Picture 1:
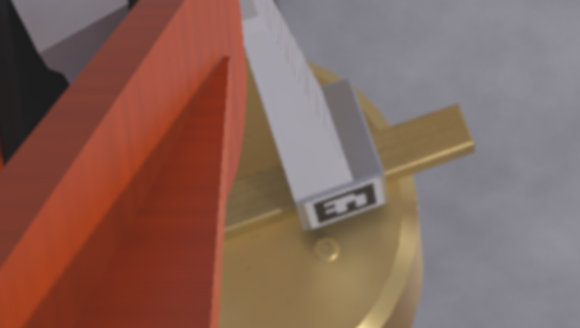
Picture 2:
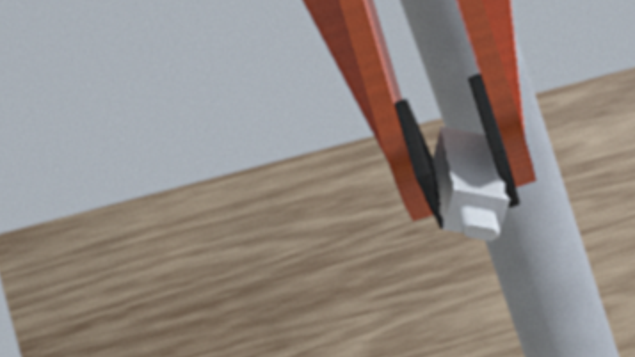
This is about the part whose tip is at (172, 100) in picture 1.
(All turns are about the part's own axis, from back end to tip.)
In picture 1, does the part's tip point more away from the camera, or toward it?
away
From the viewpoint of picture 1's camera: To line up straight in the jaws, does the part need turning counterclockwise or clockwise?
clockwise
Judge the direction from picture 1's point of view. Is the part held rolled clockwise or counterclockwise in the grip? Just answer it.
counterclockwise
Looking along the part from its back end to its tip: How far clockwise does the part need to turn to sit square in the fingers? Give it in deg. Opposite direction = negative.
31
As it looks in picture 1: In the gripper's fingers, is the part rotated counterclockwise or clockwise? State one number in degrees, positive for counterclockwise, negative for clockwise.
31
